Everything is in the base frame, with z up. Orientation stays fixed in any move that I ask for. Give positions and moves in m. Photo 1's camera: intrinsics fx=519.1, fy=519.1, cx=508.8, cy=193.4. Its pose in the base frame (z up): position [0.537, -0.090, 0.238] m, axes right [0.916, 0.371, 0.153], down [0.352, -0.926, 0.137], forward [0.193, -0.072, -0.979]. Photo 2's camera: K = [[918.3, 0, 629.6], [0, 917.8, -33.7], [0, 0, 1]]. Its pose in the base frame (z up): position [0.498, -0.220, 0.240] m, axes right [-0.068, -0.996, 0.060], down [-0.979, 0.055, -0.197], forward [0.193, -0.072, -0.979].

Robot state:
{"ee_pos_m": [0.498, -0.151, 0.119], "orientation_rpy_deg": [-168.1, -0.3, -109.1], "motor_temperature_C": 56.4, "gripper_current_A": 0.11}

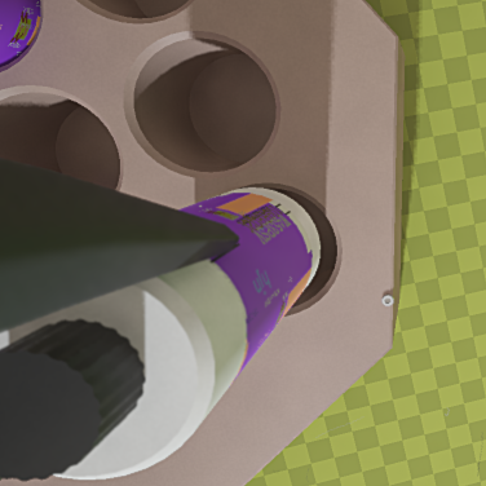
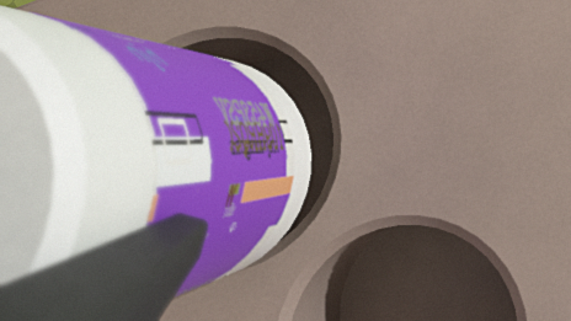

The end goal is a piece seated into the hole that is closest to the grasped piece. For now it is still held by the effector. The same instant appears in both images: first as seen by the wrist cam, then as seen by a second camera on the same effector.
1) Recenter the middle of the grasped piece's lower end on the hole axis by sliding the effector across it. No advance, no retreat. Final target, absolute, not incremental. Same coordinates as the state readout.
[0.502, -0.152, 0.119]
